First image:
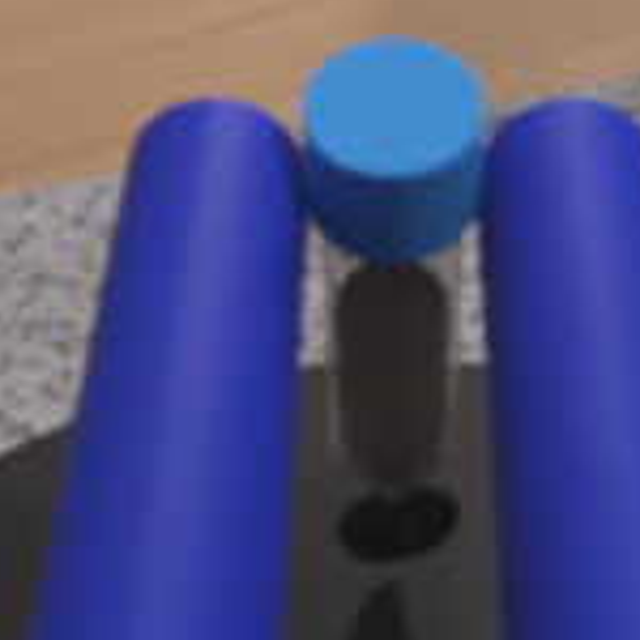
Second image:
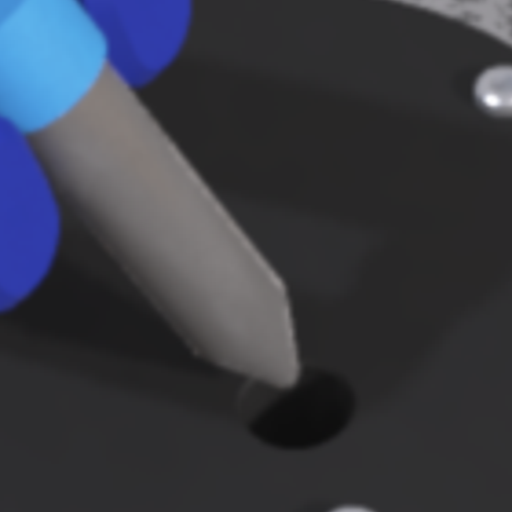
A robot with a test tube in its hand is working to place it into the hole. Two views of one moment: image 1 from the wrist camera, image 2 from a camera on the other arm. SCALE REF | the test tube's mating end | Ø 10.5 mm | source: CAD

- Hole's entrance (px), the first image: (396, 522)
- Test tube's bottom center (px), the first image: (392, 488)
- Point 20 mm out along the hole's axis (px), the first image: (349, 341)
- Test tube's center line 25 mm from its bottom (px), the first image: (392, 332)
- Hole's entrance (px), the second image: (296, 404)
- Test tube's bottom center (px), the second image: (286, 377)
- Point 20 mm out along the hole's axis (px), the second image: (287, 261)
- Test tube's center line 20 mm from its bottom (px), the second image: (180, 247)
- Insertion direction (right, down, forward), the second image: [0.06, 0.64, 0.77]
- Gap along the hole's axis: 4.2 mm
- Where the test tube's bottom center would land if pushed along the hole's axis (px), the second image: (288, 405)
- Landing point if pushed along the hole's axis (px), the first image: (402, 525)
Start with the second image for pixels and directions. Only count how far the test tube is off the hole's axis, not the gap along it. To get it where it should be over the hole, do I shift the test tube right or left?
right
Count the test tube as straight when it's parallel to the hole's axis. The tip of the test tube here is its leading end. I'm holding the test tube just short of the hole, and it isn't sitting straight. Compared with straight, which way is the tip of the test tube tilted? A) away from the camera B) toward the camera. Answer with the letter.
B
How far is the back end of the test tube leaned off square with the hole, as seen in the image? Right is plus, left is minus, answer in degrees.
-27°
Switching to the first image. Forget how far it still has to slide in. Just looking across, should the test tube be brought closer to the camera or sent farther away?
farther away
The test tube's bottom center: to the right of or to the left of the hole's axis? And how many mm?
0.4 mm right
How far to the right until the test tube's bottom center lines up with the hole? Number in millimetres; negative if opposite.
-0.4
